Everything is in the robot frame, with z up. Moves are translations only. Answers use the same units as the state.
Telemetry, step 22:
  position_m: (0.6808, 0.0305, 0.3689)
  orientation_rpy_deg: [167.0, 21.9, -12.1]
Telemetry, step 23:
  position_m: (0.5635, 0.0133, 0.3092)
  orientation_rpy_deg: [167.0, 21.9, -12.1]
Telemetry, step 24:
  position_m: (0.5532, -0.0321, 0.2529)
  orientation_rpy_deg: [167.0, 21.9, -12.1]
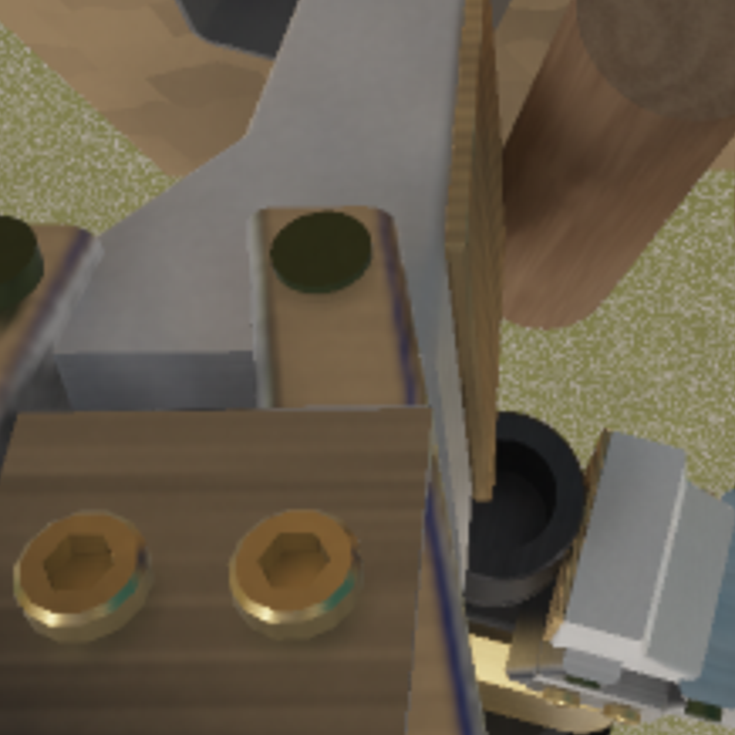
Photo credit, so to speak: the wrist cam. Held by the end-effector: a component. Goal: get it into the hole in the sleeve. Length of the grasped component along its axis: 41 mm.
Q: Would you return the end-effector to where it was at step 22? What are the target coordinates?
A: (0.6808, 0.0305, 0.3689)
